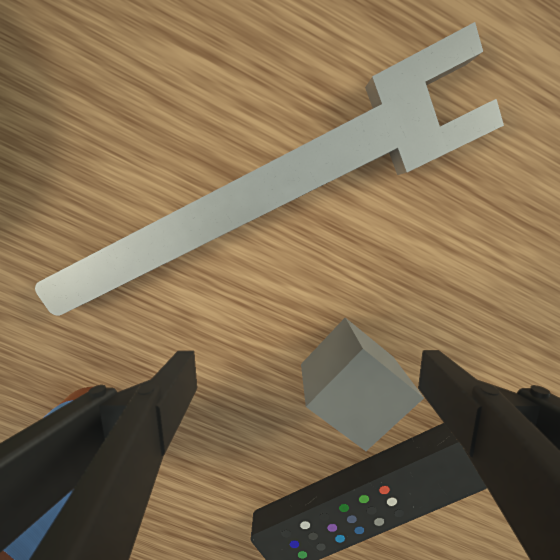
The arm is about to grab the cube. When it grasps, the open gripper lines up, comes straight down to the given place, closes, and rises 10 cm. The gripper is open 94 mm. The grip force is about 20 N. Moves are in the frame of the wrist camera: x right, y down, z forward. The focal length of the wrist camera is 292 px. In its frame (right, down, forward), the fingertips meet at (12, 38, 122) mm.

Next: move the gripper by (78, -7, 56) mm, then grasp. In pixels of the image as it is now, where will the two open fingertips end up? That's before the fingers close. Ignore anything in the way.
(349, 329) and (503, 329)

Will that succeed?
No
